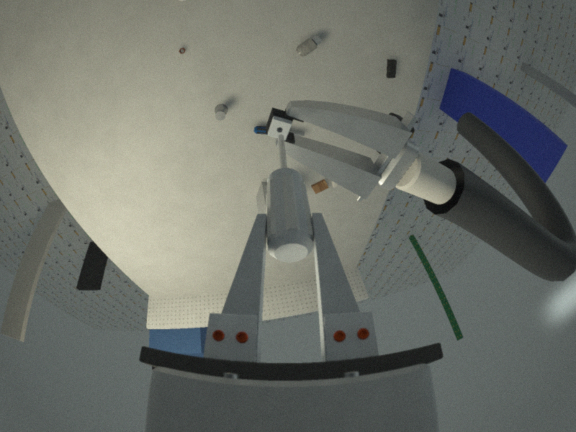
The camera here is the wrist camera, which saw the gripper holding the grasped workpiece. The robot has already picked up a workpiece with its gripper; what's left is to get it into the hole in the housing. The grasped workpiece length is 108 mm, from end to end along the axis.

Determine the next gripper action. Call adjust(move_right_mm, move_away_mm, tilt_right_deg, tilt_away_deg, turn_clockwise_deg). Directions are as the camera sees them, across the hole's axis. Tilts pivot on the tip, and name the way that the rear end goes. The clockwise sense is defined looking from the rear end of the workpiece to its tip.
adjust(-0.3, 0.0, 0, 0, 5)
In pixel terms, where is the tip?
(280, 136)
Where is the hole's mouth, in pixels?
(279, 130)
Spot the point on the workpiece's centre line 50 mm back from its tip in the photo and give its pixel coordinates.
(284, 173)
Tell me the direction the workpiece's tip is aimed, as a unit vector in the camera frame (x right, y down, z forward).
[-0.07, -0.73, 0.68]
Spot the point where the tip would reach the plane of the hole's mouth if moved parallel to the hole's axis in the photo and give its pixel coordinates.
(280, 129)
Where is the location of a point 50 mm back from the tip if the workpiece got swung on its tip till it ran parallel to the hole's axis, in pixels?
(284, 173)
